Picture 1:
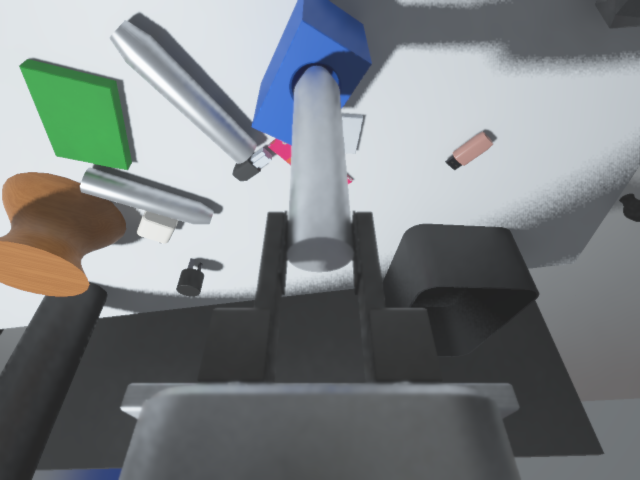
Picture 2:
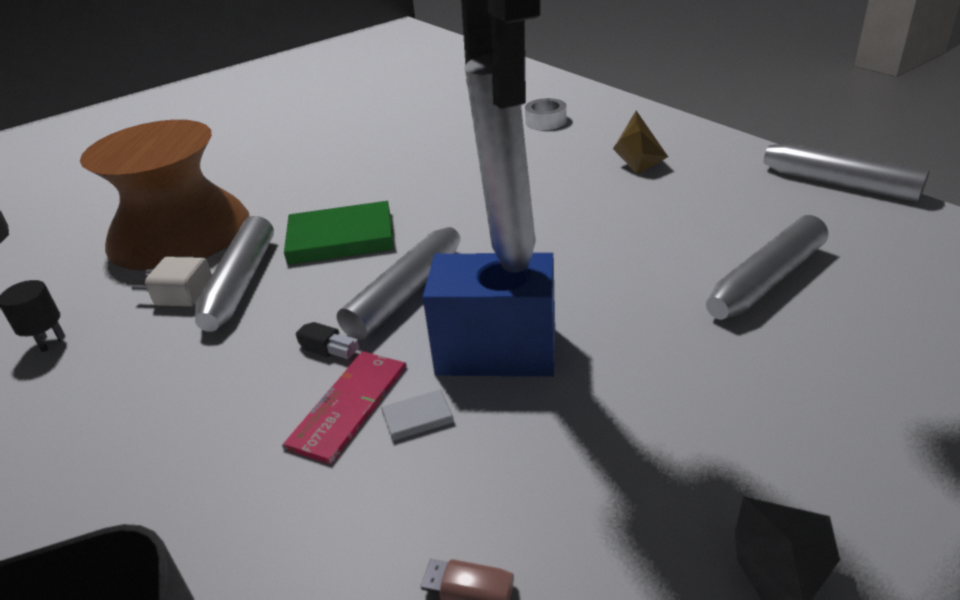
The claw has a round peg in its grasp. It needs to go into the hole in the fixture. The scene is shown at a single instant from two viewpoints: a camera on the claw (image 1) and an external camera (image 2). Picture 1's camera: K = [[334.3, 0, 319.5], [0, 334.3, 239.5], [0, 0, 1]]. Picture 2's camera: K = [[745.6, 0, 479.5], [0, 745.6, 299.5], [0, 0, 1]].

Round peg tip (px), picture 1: (316, 79)
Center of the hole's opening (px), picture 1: (315, 88)
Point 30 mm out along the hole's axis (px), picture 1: (315, 117)
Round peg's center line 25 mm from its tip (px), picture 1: (317, 106)
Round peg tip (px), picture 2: (516, 264)
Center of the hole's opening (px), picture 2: (503, 275)
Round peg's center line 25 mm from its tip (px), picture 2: (511, 226)
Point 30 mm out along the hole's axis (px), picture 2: (500, 228)
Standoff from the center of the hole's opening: 5 mm
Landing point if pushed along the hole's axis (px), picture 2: (516, 271)
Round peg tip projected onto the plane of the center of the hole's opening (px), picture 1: (316, 75)

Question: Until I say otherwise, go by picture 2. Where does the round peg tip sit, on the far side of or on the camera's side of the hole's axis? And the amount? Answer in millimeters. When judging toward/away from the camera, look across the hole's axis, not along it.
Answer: Far side, 2 mm

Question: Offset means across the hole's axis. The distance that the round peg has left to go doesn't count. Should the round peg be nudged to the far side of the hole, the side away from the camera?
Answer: No

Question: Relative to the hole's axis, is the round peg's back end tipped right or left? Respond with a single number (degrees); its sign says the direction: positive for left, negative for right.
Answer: +3

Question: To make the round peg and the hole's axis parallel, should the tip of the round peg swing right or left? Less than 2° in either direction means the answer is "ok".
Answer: Left

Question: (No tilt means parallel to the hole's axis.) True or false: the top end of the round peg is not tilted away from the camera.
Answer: True

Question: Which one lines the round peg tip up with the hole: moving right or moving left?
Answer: Left

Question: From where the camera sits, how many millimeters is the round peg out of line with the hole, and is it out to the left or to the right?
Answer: 7 mm, to the right

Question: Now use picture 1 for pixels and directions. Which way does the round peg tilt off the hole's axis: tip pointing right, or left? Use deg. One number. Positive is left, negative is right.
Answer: +1
